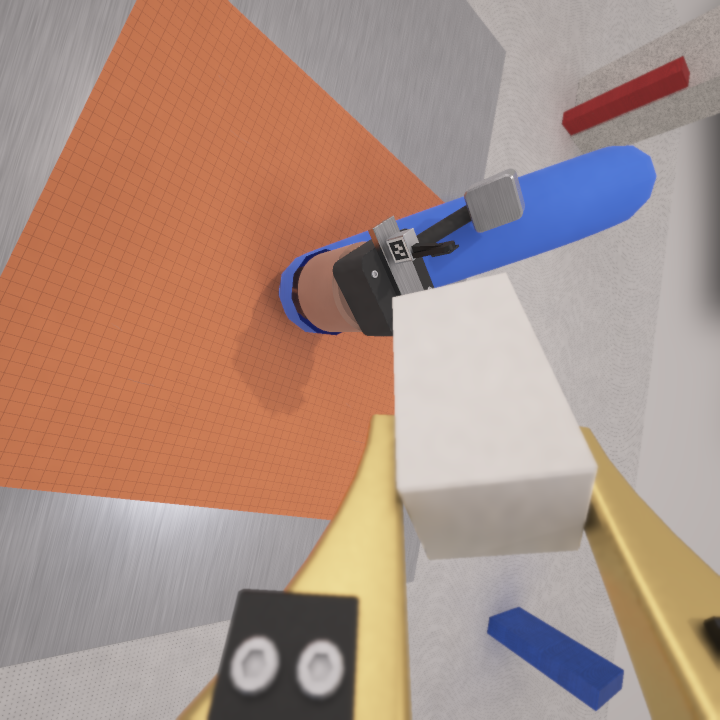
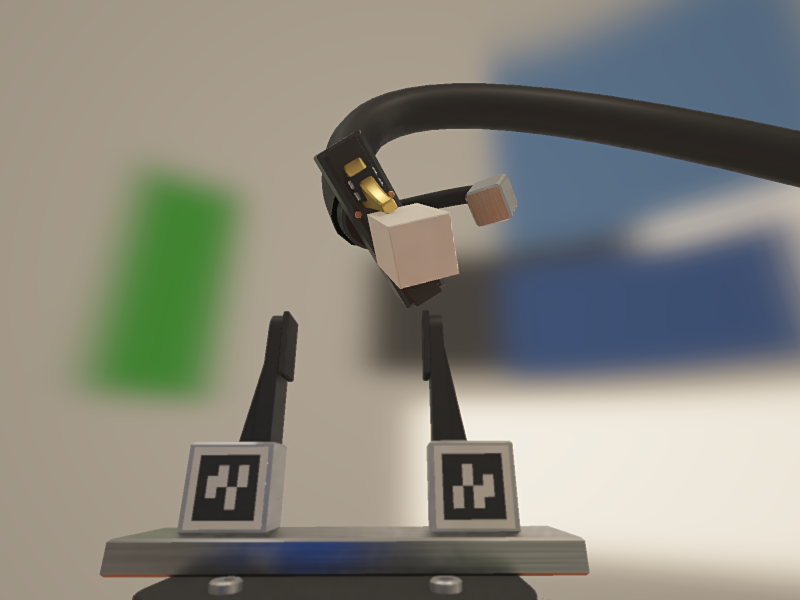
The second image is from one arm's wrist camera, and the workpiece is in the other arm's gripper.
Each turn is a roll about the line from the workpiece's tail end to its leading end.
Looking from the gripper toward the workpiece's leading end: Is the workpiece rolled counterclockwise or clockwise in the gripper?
Counterclockwise
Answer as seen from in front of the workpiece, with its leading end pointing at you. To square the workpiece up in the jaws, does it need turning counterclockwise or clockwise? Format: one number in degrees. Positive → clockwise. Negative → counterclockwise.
-19
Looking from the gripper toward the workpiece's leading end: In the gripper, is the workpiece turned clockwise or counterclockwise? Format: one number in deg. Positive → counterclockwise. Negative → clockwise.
19
